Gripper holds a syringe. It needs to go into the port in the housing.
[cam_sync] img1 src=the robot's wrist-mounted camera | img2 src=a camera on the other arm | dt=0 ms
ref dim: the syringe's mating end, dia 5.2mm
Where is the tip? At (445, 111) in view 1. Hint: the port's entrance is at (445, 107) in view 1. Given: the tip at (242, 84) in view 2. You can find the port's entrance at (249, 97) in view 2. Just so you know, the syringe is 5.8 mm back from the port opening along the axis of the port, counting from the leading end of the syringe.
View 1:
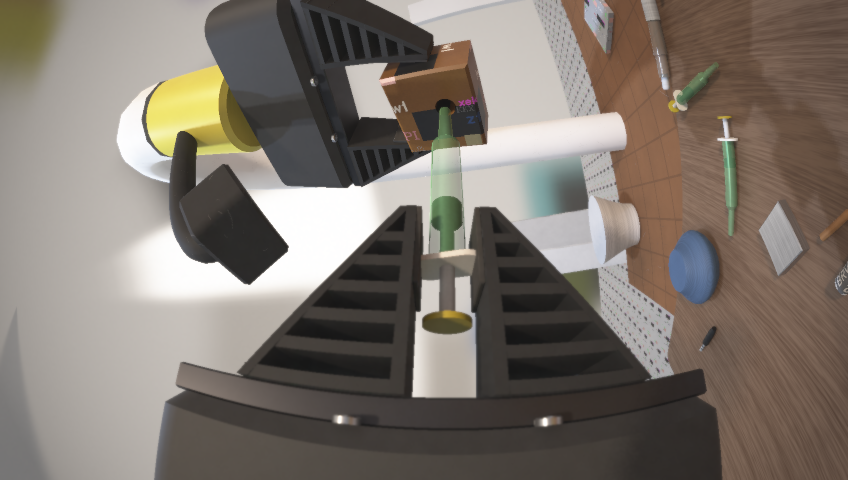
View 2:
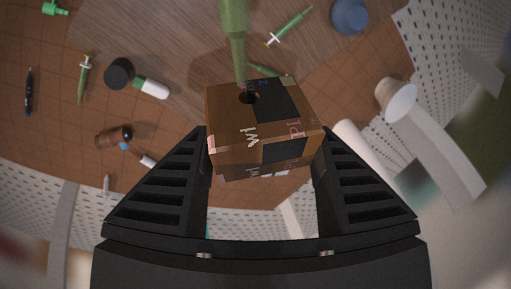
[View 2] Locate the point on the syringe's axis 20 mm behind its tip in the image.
(237, 33)

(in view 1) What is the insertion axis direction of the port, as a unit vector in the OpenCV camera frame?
[0.16, -0.85, 0.51]

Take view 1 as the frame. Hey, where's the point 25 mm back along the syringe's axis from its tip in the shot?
(445, 151)

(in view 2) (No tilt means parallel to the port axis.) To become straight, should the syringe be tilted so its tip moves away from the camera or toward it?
It should be tilted so its tip moves away from the camera.

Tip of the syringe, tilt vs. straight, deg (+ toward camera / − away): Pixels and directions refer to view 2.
8°

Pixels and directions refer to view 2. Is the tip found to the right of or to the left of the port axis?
left

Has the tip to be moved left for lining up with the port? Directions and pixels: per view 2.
no

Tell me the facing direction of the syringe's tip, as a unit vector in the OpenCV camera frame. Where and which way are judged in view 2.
[0.06, 0.68, 0.73]

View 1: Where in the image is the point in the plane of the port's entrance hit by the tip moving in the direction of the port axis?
(446, 102)

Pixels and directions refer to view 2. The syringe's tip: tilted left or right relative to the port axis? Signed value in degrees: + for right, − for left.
3

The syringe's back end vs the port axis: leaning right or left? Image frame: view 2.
left

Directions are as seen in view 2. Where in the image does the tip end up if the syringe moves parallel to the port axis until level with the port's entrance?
(243, 96)
